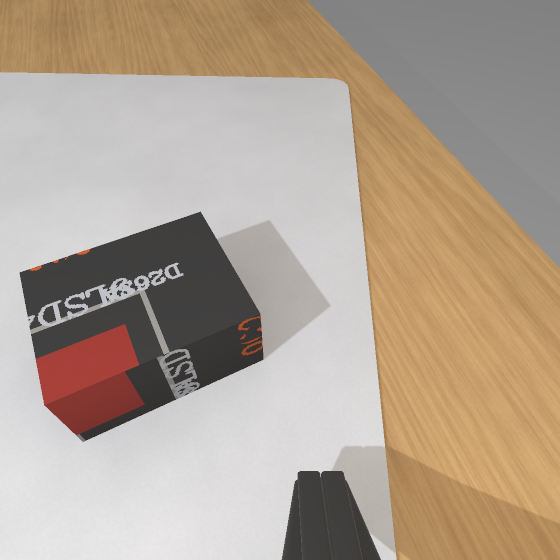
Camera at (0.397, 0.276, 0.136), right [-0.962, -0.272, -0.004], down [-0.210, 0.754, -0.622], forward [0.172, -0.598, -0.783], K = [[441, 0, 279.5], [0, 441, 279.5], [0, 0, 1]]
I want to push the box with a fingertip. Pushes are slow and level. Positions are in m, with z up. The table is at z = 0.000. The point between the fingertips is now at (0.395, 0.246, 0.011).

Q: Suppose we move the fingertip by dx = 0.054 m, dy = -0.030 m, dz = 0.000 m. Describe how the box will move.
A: It slides along with almost no turn.

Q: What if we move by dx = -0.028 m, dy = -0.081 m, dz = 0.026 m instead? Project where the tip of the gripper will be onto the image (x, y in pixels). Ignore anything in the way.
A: (470, 229)

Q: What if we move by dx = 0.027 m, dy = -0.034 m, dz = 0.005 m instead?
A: (260, 345)
